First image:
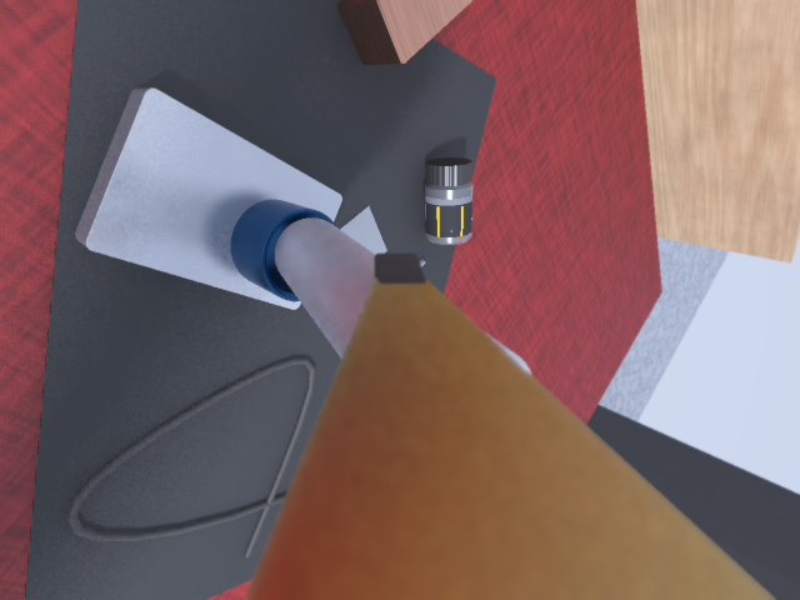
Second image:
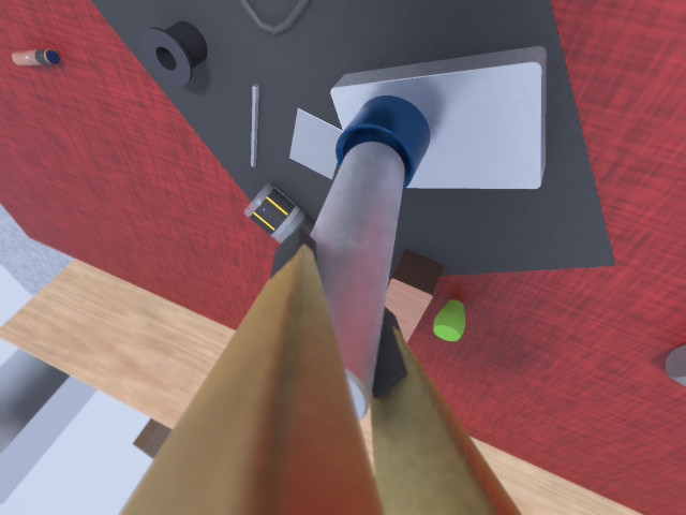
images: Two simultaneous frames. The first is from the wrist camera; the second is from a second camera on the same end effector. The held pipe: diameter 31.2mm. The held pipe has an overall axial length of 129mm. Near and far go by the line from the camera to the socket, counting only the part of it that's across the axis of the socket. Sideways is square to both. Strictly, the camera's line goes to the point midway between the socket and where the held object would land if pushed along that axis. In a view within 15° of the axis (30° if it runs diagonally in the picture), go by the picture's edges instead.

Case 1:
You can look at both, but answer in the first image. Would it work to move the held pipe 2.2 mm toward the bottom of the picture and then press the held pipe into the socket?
No. Swing the held pipe's rear end 9° toward the top of the picture and 17° away from the viewer, pivoting on its tip. Then make that move, and push it straight in.
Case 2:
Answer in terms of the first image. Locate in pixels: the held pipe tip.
[311, 253]
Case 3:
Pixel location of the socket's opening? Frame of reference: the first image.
[304, 256]
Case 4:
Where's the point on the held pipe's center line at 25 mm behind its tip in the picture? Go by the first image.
[328, 270]
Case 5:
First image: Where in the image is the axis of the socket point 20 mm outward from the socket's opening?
[331, 267]
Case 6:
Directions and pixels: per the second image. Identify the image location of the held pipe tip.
[372, 172]
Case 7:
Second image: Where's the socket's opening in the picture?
[373, 162]
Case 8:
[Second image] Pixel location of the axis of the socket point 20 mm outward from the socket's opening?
[357, 187]
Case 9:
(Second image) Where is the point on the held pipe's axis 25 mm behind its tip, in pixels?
[365, 196]
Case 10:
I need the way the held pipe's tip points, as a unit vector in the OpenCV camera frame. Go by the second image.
[0.18, -0.59, 0.79]
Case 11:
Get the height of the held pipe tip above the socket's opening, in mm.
5.2
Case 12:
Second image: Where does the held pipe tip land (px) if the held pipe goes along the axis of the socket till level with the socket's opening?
[376, 166]
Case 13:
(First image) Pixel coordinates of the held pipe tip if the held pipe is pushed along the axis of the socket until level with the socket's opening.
[304, 251]
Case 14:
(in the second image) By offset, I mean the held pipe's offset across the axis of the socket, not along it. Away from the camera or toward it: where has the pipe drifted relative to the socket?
Away from it
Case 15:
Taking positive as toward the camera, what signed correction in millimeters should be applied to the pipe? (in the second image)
+0.9 mm
